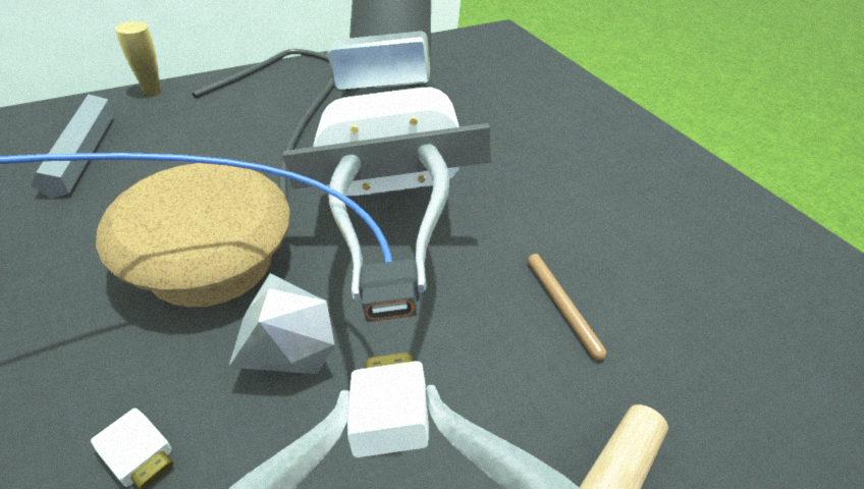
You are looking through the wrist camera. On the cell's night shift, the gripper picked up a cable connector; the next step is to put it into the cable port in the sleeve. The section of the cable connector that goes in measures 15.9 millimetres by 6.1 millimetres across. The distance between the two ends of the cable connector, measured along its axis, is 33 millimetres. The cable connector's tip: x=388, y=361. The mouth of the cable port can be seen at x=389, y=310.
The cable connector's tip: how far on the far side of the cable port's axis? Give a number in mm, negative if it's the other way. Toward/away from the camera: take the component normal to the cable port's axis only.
0.2

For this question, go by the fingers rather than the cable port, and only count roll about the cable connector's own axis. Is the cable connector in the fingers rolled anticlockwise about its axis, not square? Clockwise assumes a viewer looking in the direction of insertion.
Yes

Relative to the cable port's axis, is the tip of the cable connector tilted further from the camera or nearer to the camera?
Further
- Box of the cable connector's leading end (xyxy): [364, 352, 412, 371]
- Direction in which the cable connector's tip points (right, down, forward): [-0.07, -0.46, 0.89]
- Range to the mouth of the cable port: 19.8 cm
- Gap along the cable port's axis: 26.0 mm
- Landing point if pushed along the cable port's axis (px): x=388, y=310
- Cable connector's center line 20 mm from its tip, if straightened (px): x=388, y=410
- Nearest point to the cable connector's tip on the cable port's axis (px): x=389, y=361
